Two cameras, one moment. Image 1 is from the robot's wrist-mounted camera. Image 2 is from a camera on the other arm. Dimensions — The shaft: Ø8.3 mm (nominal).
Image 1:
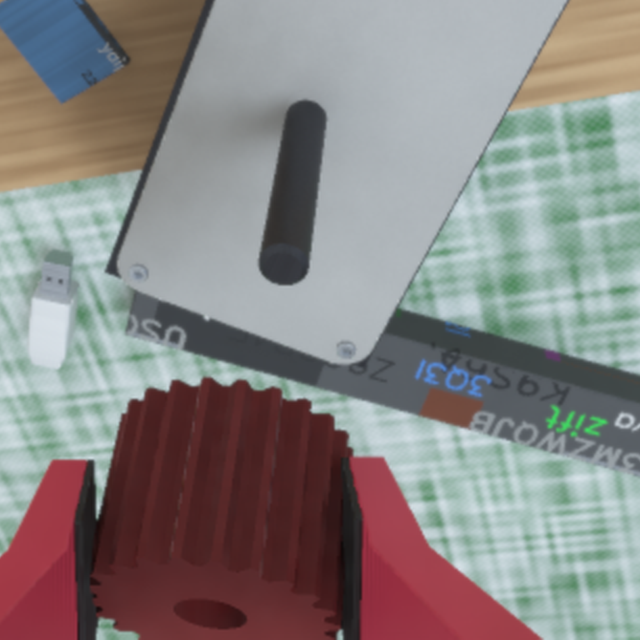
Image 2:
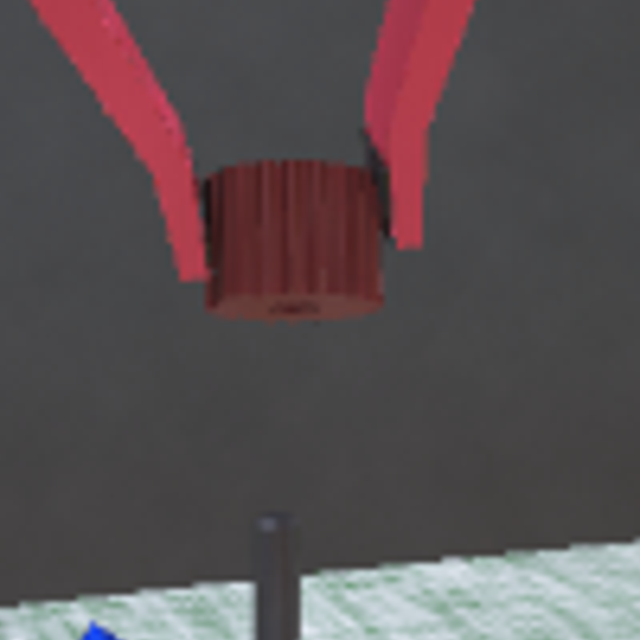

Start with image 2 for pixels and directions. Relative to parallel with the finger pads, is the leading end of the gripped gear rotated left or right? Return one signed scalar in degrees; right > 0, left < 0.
-8.6

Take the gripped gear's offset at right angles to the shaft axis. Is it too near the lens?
No

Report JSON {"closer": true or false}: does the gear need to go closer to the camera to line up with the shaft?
{"closer": true}

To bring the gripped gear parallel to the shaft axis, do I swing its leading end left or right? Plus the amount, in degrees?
Left, 1.0 degrees

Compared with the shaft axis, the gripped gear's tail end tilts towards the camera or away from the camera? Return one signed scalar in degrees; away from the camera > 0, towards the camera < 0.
+17.3

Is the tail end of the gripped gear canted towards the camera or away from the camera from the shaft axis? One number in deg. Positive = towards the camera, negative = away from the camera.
-17.3

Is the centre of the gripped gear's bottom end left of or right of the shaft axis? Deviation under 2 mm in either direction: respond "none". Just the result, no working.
Right

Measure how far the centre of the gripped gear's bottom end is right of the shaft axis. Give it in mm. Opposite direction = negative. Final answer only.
+2.8

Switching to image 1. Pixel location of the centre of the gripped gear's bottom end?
(235, 440)

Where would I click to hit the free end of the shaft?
(283, 268)

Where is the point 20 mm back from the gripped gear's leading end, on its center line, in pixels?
(213, 589)

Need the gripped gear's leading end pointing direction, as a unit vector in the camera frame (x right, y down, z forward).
[0.14, -0.72, 0.68]

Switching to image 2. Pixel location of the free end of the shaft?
(277, 517)

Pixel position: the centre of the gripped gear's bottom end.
(293, 308)

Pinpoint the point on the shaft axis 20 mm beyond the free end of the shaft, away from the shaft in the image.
(277, 407)

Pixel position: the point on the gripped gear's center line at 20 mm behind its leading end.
(291, 197)

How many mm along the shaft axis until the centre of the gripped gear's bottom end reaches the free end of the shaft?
37.4 mm

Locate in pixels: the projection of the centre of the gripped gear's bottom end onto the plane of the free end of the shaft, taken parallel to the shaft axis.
(292, 514)

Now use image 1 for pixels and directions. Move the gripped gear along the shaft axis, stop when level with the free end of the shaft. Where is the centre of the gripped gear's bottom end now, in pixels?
(264, 274)
